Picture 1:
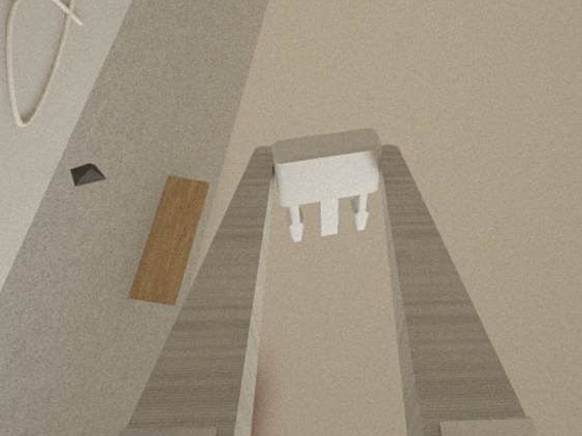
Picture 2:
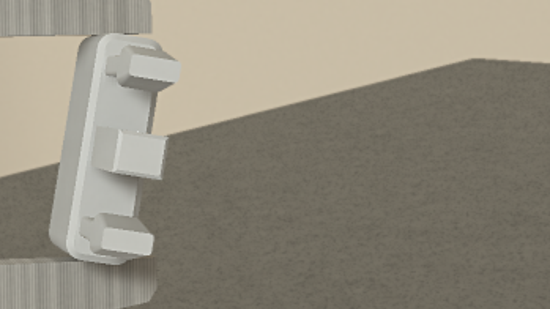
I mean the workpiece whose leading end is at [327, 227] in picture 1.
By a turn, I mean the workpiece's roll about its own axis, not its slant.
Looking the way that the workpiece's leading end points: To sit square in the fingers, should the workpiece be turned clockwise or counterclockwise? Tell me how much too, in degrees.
clockwise, 10°

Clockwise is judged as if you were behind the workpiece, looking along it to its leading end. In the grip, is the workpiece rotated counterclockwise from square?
yes

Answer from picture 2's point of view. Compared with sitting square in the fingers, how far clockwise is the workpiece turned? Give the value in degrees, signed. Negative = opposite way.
10

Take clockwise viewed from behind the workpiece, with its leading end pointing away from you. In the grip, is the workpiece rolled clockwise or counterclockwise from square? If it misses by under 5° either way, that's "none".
counterclockwise
